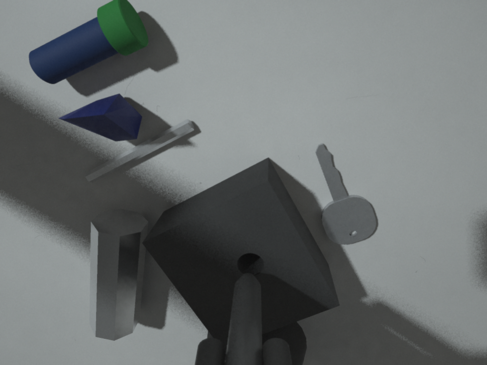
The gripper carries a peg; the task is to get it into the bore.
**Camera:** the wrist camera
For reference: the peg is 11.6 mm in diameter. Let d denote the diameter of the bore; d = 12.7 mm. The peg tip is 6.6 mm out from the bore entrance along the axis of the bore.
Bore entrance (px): (250, 264)
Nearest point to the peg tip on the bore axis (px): (249, 273)
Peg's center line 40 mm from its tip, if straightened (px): (240, 354)
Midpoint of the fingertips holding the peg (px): (243, 347)
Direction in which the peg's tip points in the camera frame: [0.04, -0.25, 0.97]
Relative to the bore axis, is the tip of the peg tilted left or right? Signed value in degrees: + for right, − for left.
-1.6
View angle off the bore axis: 35.3°
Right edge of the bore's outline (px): (264, 266)
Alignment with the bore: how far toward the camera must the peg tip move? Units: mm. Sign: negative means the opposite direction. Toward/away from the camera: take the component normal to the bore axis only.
3
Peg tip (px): (248, 279)
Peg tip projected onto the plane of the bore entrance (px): (248, 270)
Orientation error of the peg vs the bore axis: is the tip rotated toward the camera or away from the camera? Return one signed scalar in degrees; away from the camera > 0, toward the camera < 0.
6.9
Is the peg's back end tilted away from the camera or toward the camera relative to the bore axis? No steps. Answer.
Toward
